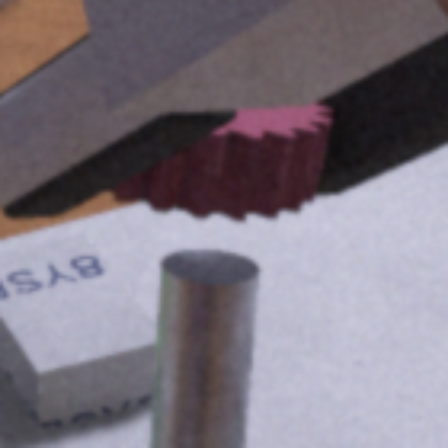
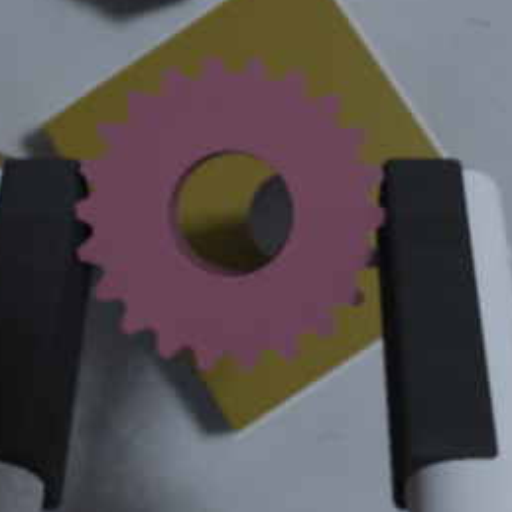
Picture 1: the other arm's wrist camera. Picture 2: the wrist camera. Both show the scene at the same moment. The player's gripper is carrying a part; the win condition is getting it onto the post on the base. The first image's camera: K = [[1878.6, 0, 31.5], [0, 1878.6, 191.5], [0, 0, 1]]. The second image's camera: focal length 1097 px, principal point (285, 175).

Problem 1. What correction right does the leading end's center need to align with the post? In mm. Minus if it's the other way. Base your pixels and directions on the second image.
6.3
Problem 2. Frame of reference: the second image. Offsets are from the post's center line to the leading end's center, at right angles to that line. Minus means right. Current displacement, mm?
6.3 mm
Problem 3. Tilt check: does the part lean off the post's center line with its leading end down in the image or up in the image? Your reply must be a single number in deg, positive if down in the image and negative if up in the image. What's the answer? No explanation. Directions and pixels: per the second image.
-4
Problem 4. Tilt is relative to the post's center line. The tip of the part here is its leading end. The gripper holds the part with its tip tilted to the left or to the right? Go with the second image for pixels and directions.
The tip is tilted to the left.
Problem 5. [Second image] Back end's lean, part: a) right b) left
a
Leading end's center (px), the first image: (177, 168)
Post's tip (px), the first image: (210, 266)
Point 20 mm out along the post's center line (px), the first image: (221, 117)
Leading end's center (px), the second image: (235, 211)
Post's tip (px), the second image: (296, 216)
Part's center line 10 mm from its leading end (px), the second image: (231, 213)
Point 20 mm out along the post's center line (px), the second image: (283, 208)
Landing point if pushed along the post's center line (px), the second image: (248, 217)
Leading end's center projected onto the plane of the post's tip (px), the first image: (170, 273)
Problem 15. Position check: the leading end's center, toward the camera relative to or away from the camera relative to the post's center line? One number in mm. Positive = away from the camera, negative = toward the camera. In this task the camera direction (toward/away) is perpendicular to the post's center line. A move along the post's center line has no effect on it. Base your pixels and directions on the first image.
-3.8
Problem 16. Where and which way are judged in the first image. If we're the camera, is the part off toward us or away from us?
toward us
